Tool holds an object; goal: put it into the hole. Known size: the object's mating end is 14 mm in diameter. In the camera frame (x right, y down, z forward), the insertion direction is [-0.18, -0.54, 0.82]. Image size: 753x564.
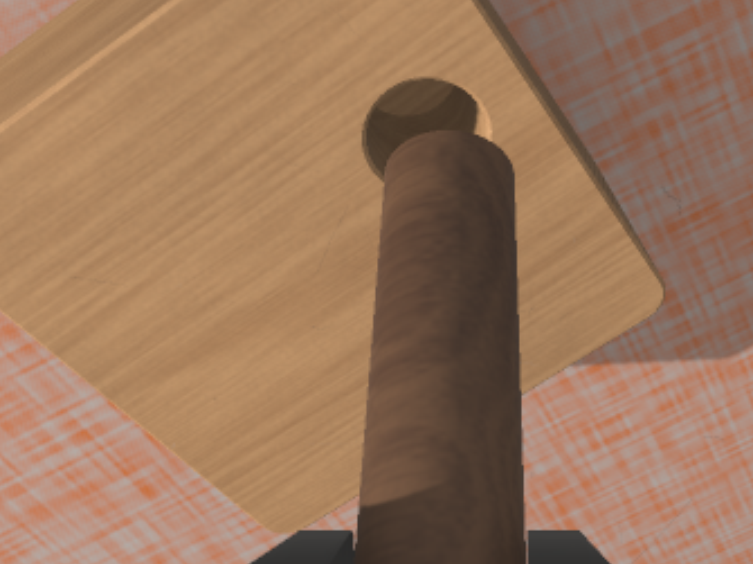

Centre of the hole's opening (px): [427, 138]
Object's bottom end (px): [449, 178]
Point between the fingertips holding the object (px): [440, 561]
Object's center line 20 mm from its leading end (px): [446, 327]
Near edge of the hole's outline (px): [410, 83]
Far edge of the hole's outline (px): [442, 189]
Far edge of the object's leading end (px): [466, 220]
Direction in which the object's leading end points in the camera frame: [-0.02, -0.78, 0.62]
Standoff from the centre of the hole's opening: 15.4 mm
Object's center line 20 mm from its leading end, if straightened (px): [480, 276]
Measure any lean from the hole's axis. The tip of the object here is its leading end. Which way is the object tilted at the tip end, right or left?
Right
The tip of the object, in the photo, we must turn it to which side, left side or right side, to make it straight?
left
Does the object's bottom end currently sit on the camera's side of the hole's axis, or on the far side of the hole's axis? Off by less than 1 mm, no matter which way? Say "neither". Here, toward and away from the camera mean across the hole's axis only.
Camera's side
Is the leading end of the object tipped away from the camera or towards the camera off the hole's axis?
Towards
